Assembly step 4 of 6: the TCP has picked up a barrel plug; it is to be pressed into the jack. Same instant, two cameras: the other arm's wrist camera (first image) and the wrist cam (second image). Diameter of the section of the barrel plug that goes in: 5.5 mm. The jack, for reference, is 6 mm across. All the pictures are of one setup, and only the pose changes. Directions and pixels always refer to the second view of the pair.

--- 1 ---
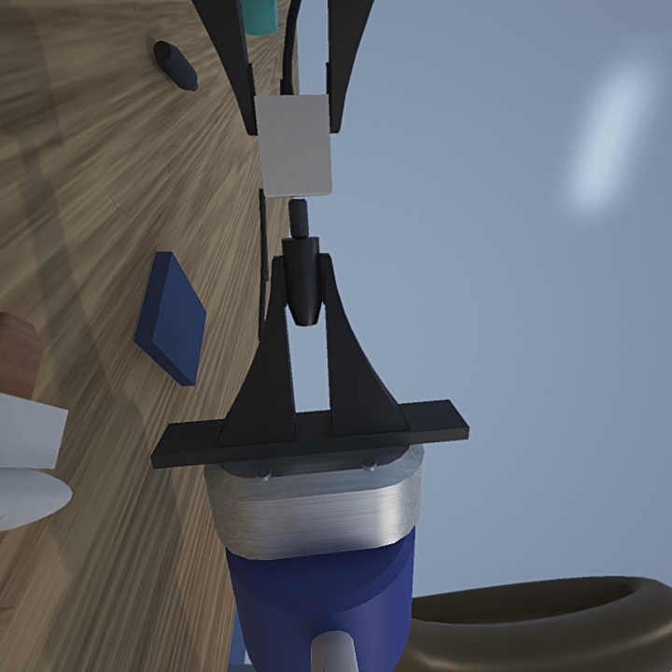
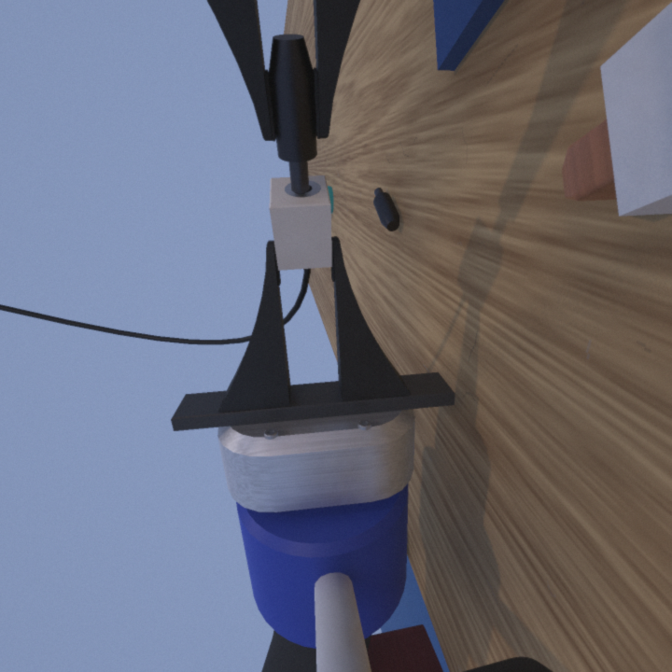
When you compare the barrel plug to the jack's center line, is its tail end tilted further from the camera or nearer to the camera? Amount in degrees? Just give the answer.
0°

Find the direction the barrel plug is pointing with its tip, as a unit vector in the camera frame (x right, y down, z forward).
[0.01, 0.68, 0.74]

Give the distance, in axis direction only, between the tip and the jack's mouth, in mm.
1

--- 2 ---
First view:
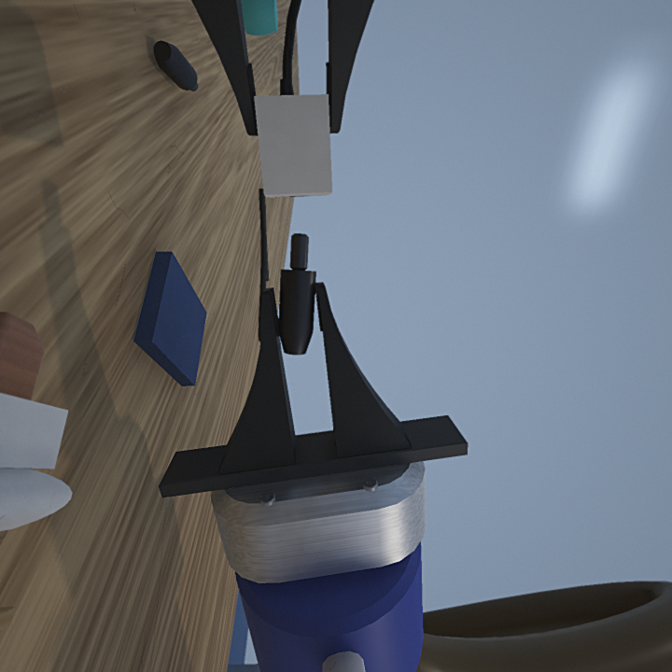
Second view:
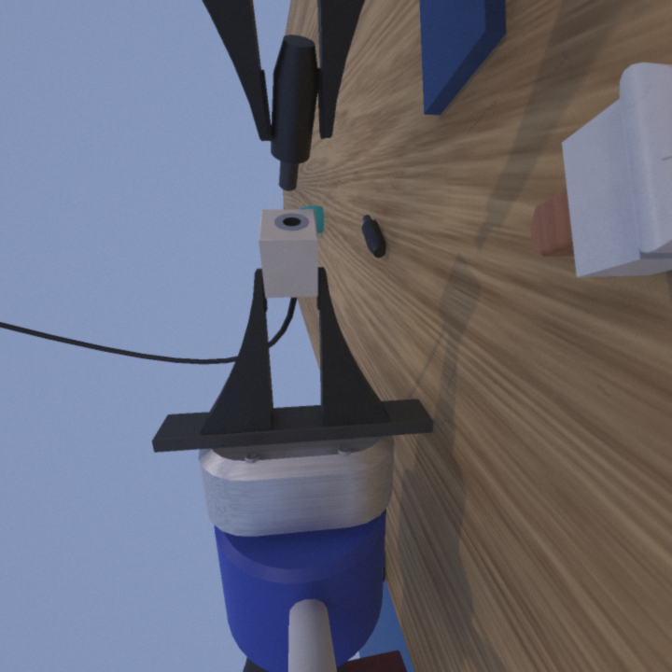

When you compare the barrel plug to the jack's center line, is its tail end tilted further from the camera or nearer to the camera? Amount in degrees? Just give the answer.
9° nearer

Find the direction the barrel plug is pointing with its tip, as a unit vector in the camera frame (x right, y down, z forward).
[-0.18, 0.58, 0.79]

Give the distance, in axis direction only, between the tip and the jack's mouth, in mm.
11

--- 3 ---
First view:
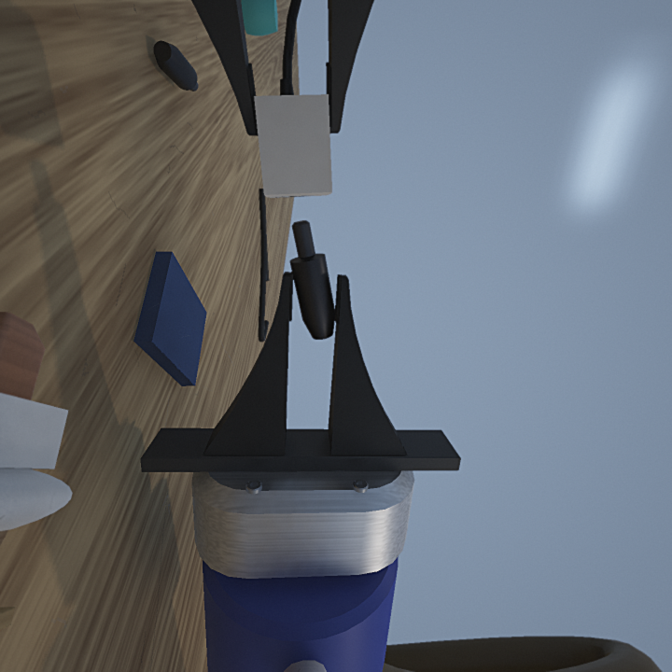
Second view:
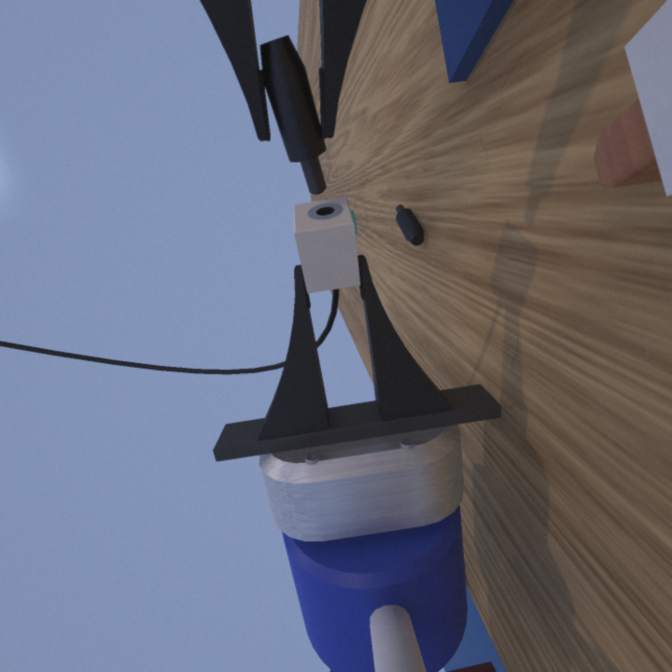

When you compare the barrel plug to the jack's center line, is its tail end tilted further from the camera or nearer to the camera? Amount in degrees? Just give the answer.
3° further

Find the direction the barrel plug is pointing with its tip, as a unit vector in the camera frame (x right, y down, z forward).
[0.26, 0.72, 0.64]

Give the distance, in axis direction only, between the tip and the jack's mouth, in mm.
7
